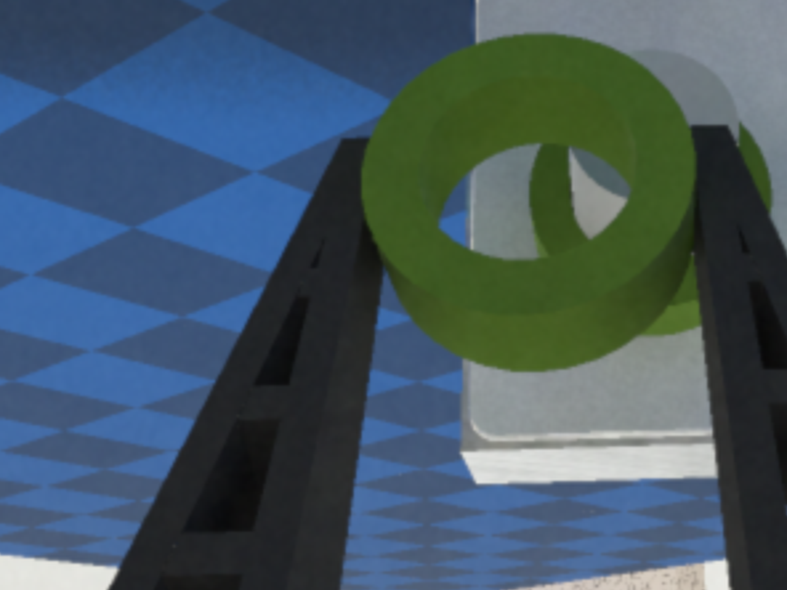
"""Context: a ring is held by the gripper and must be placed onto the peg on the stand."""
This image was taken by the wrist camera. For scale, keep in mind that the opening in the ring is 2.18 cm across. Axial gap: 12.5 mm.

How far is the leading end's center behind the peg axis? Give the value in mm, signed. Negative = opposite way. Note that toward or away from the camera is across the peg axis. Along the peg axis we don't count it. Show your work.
Leading end at [539, 227], peg at [652, 123]
Gap along the axis ≈ 12.5 mm
Pushed straight on, it lands at [545, 269]
Its miss has a component of 141.3 px toward the viewer
Scale that way ≈ 7.68 px/mm
Offset = 141.3 / 7.68 = 18.4 mm
Answer: -18.4
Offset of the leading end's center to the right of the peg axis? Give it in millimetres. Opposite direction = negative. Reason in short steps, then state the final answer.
Leading end at [539, 227], peg at [652, 123]
Gap along the axis ≈ 12.5 mm
Pushed straight on, it lands at [545, 269]
Its miss has a component of 112.9 px to the left
Scale that way ≈ 8.36 px/mm
Offset = 112.9 / 8.36 = 13.5 mm
Answer: -13.5
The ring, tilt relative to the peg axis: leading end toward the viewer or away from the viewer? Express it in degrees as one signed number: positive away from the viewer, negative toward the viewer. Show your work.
If it were straight, the ring would be seen about 23° from end-on
It's seen about 31° from end-on
Its back end leans 31 - 23 = 8° away from the viewer, so its leading end points toward the viewer
Answer: -8
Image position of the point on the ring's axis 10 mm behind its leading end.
[529, 177]
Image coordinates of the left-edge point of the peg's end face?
[566, 126]
